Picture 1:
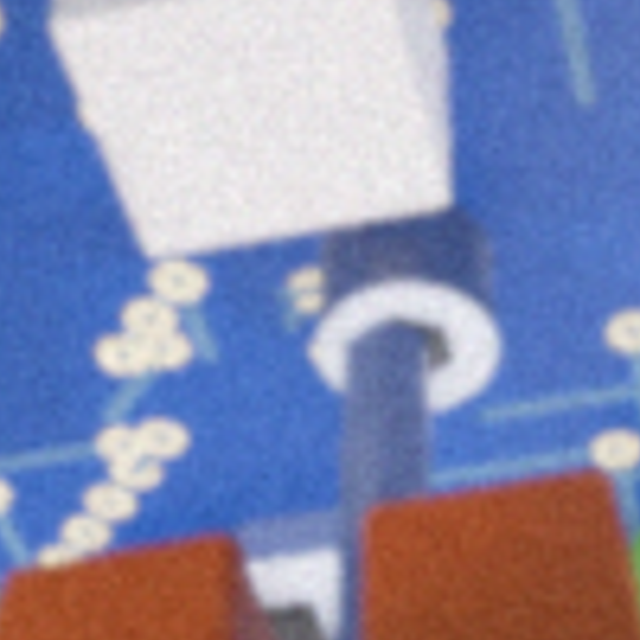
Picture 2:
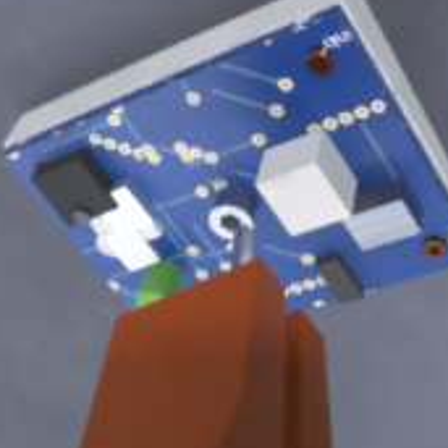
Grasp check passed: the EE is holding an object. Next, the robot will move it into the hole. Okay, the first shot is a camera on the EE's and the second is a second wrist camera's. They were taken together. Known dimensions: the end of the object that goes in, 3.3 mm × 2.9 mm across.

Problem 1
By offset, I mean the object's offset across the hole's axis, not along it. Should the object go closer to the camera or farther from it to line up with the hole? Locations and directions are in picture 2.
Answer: Farther

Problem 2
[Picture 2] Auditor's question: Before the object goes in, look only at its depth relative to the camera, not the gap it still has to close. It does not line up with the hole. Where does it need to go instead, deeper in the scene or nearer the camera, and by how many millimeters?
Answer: Deeper in the scene, 2.2 mm

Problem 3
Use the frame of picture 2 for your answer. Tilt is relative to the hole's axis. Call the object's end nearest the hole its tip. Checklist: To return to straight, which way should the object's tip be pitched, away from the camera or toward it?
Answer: The tip should be pitched 5° toward the camera.

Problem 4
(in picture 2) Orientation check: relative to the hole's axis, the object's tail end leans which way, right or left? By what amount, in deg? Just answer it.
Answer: 8° right

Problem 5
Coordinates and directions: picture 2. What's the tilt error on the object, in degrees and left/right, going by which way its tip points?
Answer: 8° left

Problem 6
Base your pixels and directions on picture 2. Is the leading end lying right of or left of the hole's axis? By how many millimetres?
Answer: 2.2 mm right

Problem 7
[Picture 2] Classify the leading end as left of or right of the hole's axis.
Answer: Right

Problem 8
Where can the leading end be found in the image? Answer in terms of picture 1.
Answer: (387, 351)

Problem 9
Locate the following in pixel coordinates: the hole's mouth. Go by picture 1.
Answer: (406, 350)

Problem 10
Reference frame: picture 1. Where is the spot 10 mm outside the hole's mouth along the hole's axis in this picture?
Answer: (408, 553)

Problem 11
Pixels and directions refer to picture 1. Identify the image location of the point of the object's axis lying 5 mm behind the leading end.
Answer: (386, 438)

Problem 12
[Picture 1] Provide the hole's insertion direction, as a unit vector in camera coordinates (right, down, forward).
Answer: [0.00, -0.79, 0.61]

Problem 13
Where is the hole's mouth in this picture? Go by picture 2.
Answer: (230, 223)

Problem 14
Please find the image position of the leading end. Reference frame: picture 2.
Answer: (243, 230)

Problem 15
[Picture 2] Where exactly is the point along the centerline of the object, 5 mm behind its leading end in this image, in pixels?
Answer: (242, 253)

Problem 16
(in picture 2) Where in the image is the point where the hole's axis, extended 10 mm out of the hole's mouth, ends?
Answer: (216, 268)

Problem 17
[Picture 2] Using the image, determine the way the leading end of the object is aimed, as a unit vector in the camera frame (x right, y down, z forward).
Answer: [-0.03, -0.55, 0.84]

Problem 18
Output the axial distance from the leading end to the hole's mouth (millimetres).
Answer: 3.1

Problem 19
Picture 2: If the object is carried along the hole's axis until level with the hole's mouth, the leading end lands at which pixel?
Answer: (247, 217)

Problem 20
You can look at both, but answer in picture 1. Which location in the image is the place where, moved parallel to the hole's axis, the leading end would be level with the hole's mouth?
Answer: (387, 291)

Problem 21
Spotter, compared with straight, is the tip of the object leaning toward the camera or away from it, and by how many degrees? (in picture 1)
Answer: Away from the camera, 9°

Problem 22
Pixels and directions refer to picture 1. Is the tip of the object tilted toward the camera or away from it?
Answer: away
